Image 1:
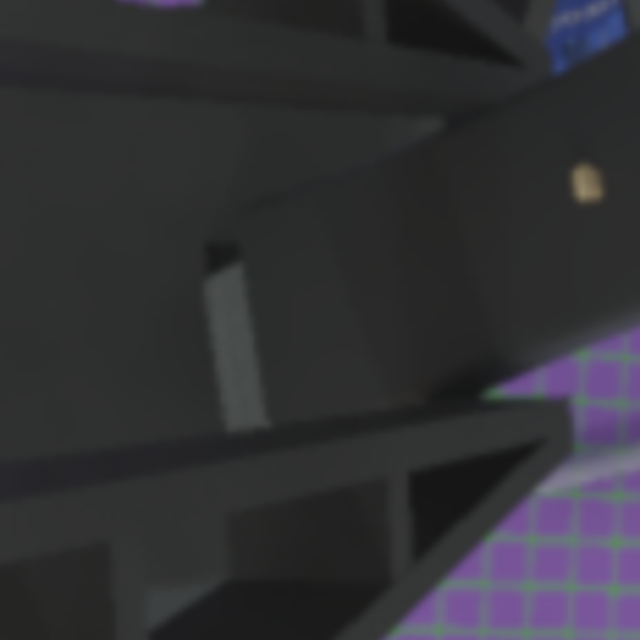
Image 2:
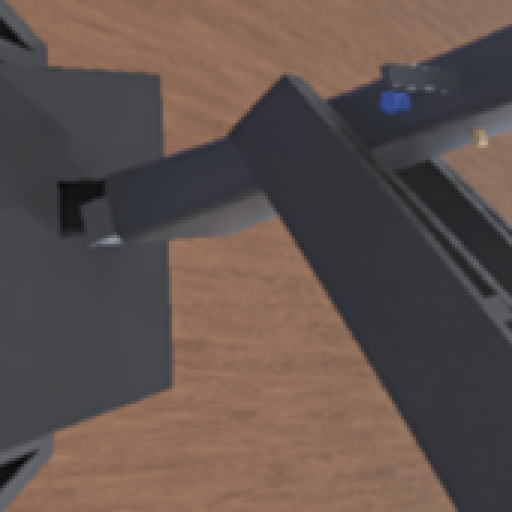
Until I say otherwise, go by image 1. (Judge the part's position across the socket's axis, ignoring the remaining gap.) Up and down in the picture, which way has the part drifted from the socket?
Down

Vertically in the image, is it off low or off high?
Low

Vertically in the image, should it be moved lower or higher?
Higher

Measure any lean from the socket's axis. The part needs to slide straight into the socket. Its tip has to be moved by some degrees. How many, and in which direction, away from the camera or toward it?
13 degrees, away from the camera.

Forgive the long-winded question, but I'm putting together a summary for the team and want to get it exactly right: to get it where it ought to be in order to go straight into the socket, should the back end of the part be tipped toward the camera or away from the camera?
Toward

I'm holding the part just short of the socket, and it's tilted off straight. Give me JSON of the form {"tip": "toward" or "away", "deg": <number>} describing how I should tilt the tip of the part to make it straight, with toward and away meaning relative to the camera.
{"tip": "away", "deg": 13}

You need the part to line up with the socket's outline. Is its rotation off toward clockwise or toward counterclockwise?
It's off toward clockwise.

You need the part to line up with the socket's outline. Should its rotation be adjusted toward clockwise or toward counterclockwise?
It should be adjusted toward counterclockwise.

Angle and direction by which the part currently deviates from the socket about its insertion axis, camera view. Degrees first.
3° clockwise

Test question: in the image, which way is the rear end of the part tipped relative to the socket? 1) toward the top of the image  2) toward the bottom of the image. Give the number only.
1

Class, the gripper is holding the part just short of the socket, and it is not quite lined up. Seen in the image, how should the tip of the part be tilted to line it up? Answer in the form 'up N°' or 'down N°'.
up 15°

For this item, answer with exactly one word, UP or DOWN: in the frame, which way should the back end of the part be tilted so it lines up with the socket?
DOWN

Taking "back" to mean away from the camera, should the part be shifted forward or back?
back
